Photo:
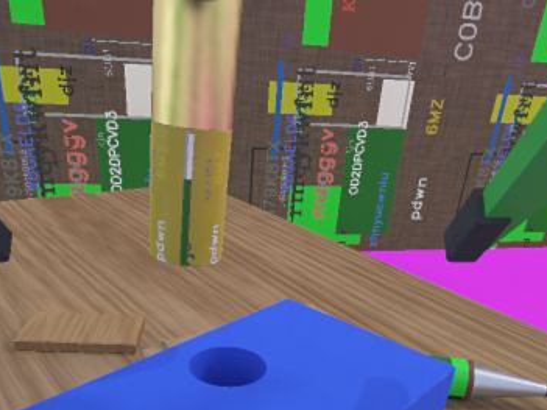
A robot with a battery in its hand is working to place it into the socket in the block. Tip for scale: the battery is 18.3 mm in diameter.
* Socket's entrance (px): [227, 365]
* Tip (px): [185, 255]
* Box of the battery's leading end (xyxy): [148, 245, 220, 267]
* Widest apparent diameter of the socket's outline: 78 px
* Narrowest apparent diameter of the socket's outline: 40 px
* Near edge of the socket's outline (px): [229, 387]
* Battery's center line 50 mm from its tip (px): [197, 24]
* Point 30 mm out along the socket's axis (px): [231, 255]
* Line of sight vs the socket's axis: 59°
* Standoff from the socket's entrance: 0.0253 m
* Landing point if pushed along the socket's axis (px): [186, 342]
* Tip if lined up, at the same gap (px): [230, 274]

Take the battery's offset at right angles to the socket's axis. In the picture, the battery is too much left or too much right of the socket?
Too much left

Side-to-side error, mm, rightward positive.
-11.2 mm

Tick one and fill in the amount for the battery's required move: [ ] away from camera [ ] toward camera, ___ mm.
Toward camera, 12.0 mm

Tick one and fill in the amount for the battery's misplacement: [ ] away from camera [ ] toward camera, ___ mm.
Away from camera, 12.0 mm

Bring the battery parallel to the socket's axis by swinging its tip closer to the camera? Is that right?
No

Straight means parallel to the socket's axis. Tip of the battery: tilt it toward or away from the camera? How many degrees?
Away, 3°

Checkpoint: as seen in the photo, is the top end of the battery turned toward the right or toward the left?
right
